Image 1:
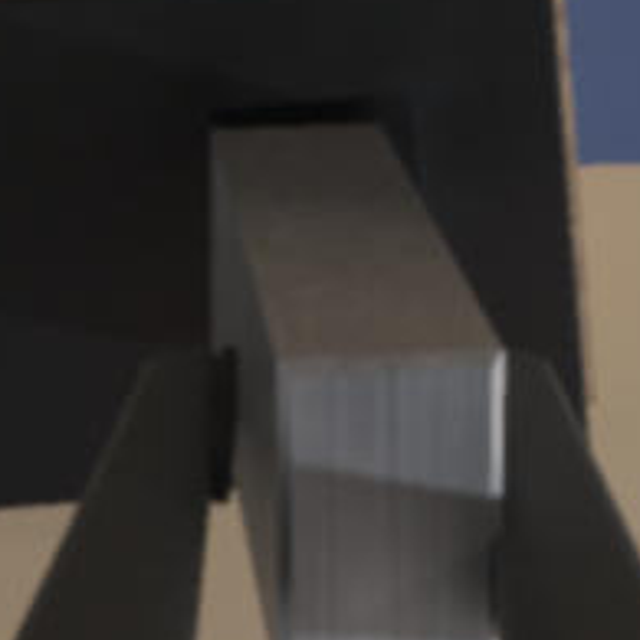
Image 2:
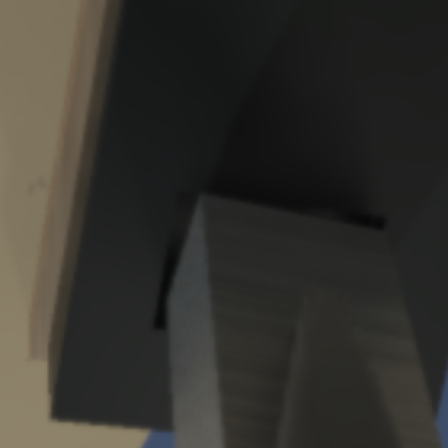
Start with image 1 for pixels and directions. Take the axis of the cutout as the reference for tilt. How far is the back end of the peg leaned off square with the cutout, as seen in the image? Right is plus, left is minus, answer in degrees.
7°
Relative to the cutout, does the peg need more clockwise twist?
No.
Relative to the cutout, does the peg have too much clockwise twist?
Yes.
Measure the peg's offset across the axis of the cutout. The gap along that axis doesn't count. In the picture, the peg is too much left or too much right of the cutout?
Too much left
